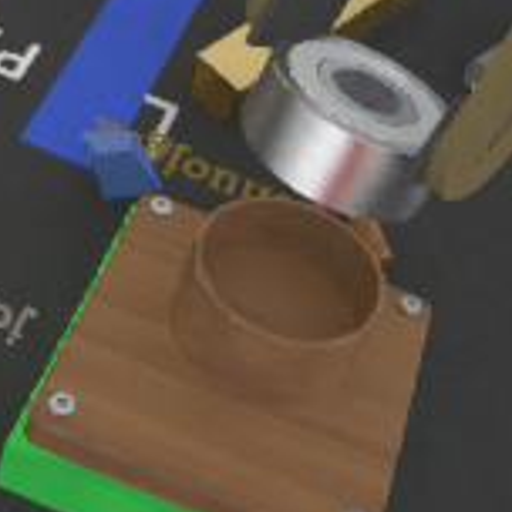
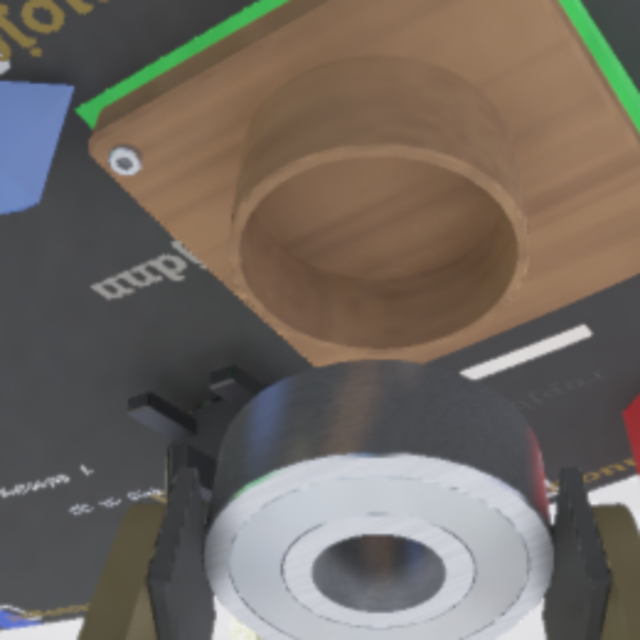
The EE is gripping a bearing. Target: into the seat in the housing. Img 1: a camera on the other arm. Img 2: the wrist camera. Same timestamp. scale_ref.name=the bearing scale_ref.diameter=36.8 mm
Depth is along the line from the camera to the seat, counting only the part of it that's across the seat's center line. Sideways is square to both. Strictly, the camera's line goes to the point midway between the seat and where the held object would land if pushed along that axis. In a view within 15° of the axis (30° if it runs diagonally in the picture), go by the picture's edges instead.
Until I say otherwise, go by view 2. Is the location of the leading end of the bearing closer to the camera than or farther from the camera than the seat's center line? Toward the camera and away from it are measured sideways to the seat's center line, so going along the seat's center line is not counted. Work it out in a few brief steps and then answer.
View 2: leading end at [379, 479], seat at [378, 262]
View 1: leading end at [333, 154], seat at [291, 267]
Let g be the gap along the axis, d the offset away from view 2's camera, and s the offset to the right in view 2
s ≈ 0.1 mm
In view 2 it looks 25.2 mm out along the axis: 0.72 g + 0.69 d = 25.2
In view 1 it looks 21.6 mm out along the axis: 0.73 g - 0.6 d - 0.34 s = 21.6
Solving: g = 32.1 mm, d = 3.0 mm
Answer: Farther

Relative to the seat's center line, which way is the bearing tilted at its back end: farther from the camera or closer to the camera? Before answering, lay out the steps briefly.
Leading end at [379, 479]
10 mm back along its center line: [379, 546]
If it were straight, that would be at [379, 556]
The difference has a component of 8.5 px closer to the camera
At about 4.11 px/mm, that's 8.5 / 4.11 = 2.1 mm
Its back end leans asin(2.1 / 10) = 12° that way, so its leading end points farther from the camera
Answer: Closer

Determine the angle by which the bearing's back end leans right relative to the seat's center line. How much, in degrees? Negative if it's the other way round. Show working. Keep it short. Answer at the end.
Leading end at [379, 479]
10 mm back along its center line: [379, 546]
If it were straight, that would be at [379, 556]
The difference has a component of 0.7 px left
At about 9.4 px/mm, that's 0.7 / 9.4 = 0.1 mm
Its back end leans asin(0.1 / 10) = 1° that way, so its leading end points right
Answer: -1
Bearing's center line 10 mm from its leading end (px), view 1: [358, 109]
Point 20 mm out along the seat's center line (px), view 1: [323, 196]
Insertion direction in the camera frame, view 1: [-0.12, 0.73, 0.67]
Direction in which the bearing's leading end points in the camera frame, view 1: [-0.29, 0.78, 0.56]
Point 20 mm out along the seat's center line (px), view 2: [378, 382]
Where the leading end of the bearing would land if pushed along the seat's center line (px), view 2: [379, 276]
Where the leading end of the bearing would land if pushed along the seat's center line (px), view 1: [282, 272]

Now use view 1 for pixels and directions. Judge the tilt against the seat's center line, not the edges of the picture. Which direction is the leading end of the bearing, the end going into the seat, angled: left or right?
left

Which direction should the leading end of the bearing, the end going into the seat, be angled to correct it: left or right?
right
